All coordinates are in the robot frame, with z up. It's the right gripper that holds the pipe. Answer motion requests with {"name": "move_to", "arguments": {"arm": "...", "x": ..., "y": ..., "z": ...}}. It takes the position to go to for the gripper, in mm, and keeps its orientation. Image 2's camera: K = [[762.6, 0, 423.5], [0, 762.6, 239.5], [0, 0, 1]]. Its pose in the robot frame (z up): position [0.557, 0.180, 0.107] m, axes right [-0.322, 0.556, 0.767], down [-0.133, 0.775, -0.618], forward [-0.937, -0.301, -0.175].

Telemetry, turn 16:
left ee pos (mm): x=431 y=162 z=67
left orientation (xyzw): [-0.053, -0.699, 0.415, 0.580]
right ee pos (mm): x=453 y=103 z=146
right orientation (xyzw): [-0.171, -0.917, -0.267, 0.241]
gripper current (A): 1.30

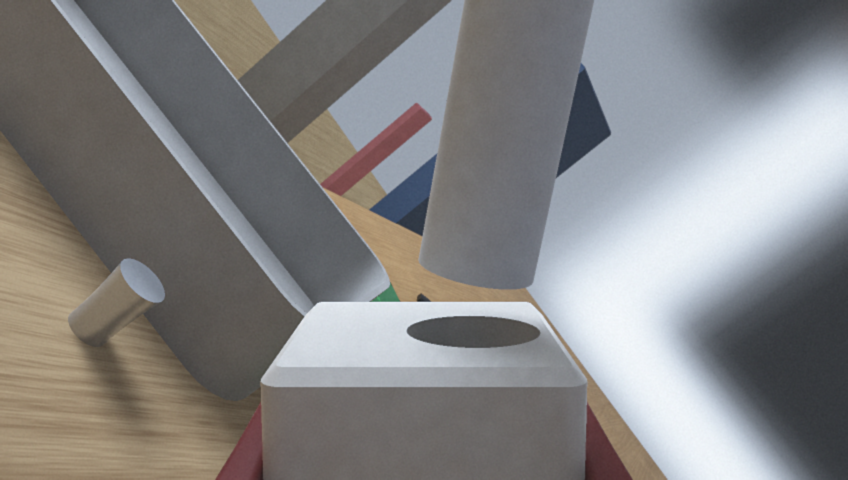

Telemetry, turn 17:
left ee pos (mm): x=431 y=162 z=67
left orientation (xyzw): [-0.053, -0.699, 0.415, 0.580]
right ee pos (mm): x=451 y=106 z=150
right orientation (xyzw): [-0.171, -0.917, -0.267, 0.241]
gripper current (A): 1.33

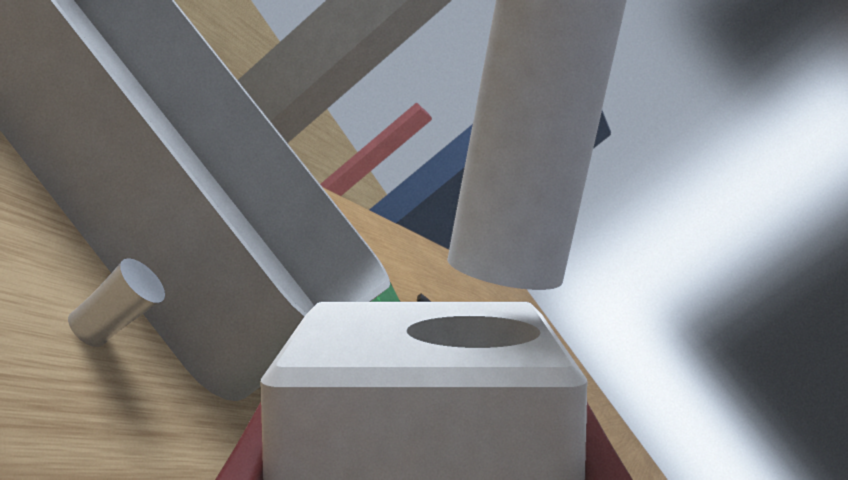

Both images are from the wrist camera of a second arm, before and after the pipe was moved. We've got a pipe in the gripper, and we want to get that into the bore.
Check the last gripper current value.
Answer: 1.33 A

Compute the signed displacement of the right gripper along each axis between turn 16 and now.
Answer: x=-2 y=3 z=4

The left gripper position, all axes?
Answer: x=431 y=162 z=67
